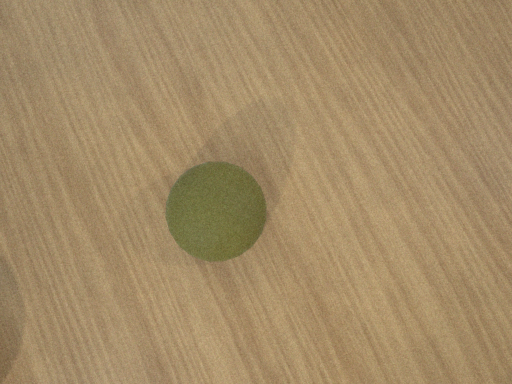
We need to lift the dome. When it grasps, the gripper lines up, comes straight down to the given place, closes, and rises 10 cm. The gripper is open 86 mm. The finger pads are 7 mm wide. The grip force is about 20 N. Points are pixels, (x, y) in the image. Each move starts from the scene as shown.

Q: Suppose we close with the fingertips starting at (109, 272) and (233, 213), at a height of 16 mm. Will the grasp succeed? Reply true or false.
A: false

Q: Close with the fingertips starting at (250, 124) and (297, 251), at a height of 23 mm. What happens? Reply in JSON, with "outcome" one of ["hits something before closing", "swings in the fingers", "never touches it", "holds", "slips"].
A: {"outcome": "never touches it"}
